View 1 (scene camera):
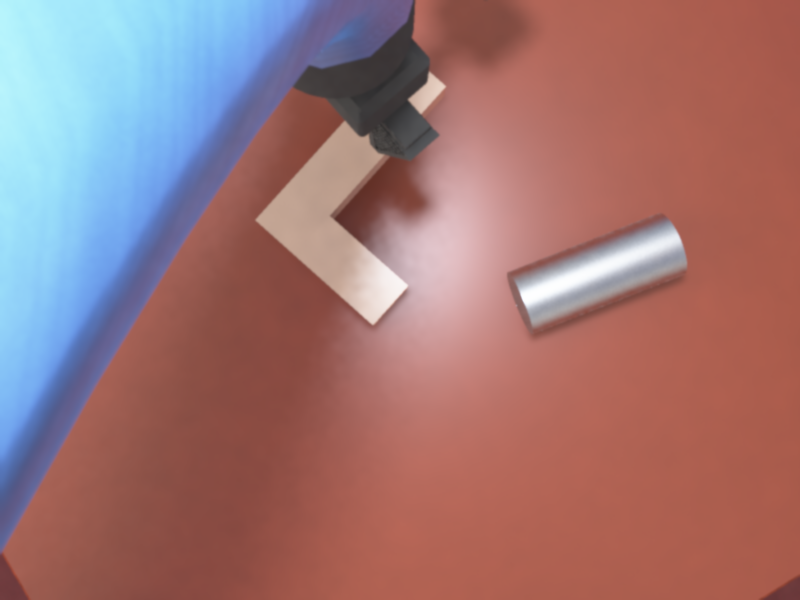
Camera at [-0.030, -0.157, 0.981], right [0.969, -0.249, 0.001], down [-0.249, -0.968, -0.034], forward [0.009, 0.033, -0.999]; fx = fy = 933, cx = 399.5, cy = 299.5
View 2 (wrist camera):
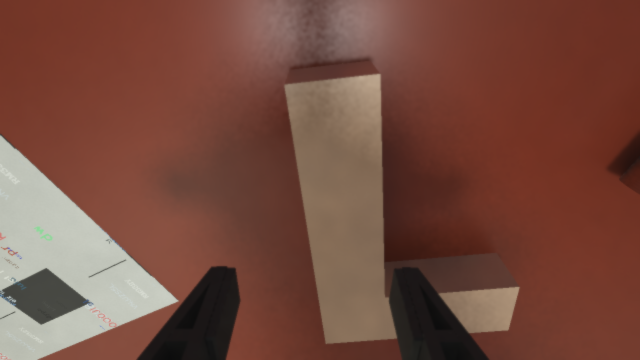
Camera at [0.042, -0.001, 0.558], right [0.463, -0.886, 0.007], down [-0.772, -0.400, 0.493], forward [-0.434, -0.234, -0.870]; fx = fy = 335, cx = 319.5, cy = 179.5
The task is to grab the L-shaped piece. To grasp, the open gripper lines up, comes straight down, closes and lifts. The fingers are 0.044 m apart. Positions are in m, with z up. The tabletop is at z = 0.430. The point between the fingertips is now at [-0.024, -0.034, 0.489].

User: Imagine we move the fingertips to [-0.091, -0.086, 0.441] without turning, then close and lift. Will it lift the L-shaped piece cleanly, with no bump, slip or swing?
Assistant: No
